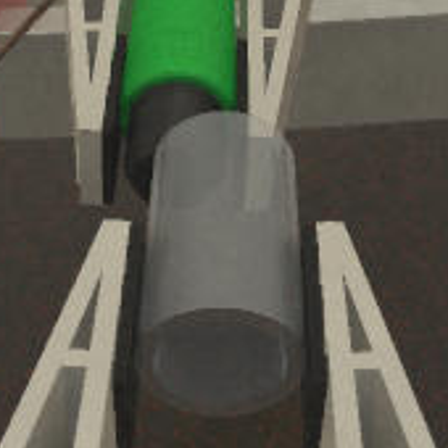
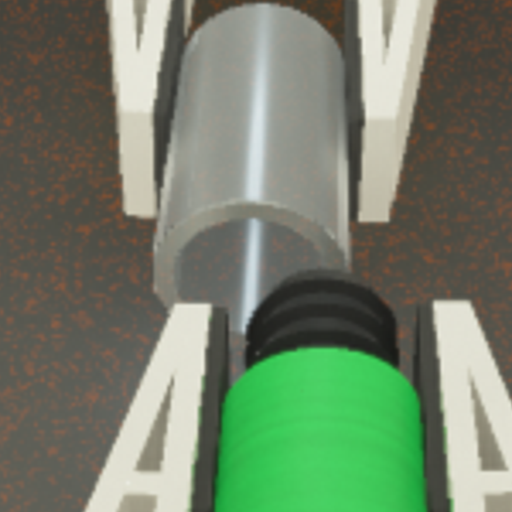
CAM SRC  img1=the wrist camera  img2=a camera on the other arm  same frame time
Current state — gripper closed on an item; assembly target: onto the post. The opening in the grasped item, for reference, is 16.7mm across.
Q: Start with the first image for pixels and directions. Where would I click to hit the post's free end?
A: (173, 180)
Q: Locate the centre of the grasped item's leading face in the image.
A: (224, 165)
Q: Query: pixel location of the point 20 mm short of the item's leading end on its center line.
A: (222, 254)
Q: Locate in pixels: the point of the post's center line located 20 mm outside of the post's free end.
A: (166, 269)
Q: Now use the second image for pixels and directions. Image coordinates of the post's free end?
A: (322, 312)
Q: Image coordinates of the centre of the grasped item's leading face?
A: (250, 278)
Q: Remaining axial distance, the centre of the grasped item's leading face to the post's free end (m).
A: 0.001 m
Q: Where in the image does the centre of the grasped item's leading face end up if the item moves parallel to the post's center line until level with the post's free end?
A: (249, 284)
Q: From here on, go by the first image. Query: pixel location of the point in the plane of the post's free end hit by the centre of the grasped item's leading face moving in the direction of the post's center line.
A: (224, 161)
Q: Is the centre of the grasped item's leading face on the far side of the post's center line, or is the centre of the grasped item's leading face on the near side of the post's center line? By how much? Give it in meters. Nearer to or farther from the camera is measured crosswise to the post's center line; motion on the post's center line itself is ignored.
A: 0.004 m to the near side
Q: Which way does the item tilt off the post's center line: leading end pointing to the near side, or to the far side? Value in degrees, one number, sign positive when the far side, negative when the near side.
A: 0.2
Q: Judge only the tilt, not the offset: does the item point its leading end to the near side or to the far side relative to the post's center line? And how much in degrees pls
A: 0.2 degrees to the far side
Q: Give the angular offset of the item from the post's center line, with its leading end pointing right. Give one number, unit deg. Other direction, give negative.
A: 0.1
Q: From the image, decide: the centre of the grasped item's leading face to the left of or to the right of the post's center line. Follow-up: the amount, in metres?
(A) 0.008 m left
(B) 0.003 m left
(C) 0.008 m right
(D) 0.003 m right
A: C
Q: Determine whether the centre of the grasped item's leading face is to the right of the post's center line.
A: yes
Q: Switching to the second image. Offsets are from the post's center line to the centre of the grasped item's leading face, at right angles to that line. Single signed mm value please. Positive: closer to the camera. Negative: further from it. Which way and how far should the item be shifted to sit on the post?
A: -4
